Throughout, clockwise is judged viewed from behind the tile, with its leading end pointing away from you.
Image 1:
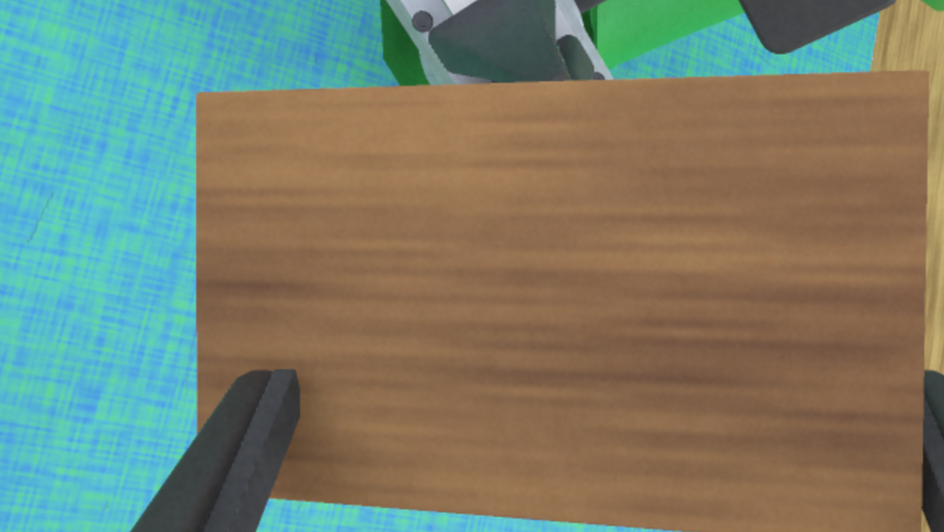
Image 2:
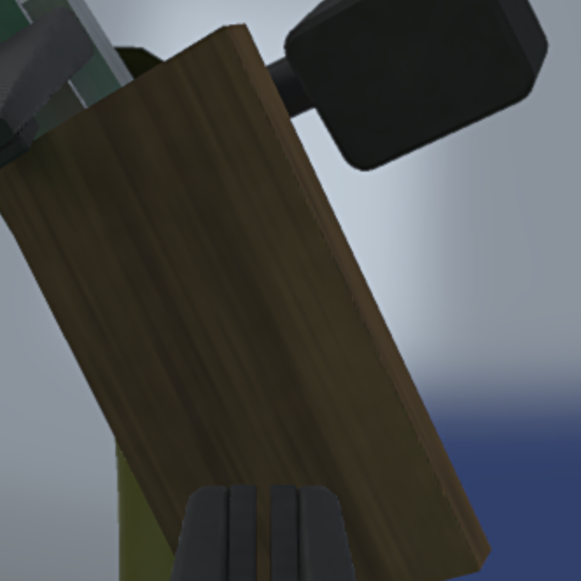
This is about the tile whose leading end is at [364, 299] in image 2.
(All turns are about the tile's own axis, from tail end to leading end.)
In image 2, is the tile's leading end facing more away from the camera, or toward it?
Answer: Toward
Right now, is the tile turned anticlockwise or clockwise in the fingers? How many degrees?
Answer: 14° anticlockwise
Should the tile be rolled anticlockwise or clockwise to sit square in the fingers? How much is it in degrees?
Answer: 14° clockwise
